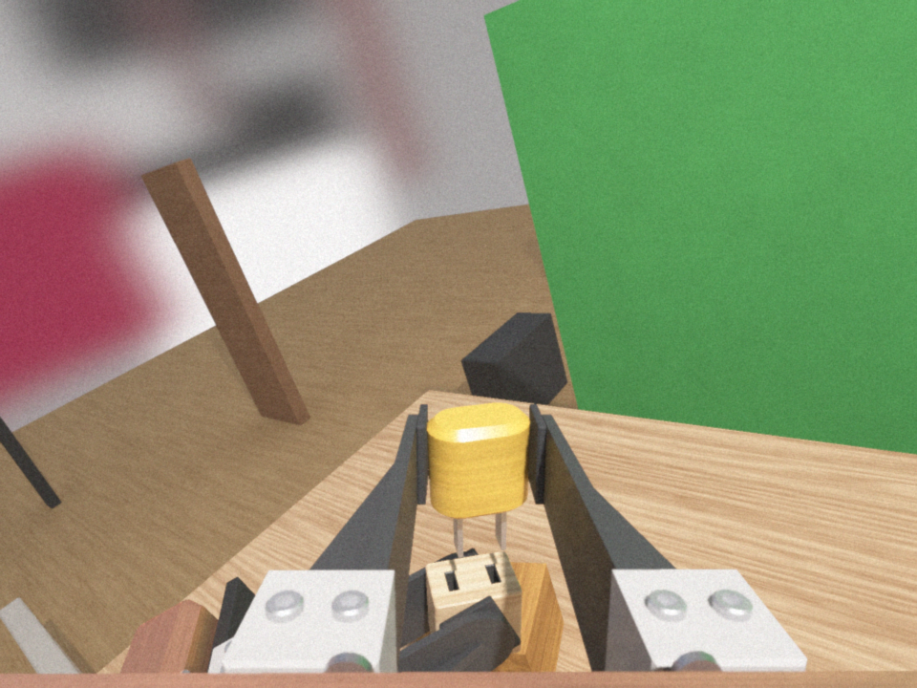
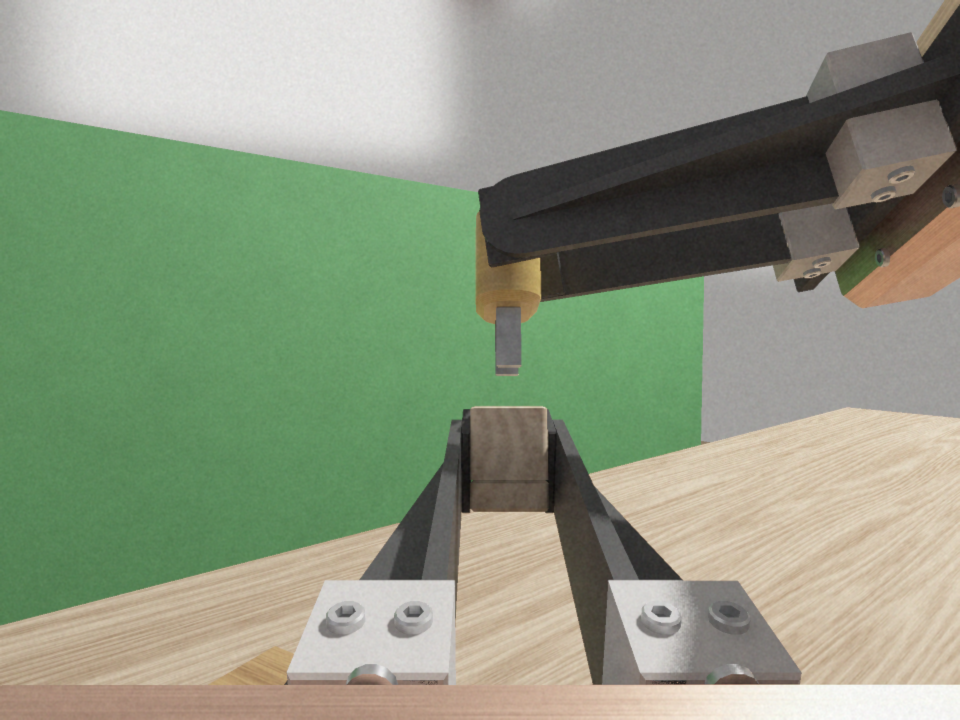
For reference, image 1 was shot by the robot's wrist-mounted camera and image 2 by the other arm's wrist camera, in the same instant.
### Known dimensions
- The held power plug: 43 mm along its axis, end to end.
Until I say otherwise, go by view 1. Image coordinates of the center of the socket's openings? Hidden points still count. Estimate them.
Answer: (472,577)

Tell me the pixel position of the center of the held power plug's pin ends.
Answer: (479,547)

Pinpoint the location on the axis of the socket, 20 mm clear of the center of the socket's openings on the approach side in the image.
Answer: (471,522)

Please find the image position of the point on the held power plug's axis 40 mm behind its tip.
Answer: (478,426)

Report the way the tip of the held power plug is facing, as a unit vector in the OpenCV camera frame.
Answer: [0.02, 0.93, 0.36]

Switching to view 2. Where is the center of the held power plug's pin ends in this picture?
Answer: (507,371)

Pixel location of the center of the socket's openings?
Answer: (506,412)

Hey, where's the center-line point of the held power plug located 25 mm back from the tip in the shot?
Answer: (507,281)

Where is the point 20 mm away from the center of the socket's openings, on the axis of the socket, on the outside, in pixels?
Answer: (505,336)

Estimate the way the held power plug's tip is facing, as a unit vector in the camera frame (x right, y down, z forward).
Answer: [0.00, 0.98, -0.20]

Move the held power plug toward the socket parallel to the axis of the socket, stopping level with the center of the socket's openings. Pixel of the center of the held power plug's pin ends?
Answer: (508,413)

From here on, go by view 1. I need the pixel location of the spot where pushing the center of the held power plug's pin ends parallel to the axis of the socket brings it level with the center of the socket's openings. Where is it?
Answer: (480,577)

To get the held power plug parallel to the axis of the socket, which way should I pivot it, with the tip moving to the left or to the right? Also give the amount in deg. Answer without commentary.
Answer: left, 0.1°

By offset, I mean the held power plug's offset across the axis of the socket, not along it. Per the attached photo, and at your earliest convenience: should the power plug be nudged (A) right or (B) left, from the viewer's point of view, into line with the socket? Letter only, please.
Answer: B

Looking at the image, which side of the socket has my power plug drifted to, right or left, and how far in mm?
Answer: Right, 2.3 mm

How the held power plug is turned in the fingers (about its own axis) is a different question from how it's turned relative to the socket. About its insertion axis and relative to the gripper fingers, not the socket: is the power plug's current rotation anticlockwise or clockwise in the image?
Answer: anticlockwise

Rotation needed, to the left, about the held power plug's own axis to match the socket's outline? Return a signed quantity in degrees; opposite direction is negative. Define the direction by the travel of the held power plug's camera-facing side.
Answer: 0.0

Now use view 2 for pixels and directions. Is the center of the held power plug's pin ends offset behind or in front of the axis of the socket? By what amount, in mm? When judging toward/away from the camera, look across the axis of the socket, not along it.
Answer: behind, 2.3 mm

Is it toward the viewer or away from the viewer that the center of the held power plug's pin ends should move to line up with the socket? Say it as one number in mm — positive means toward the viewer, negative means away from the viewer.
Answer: 2.3
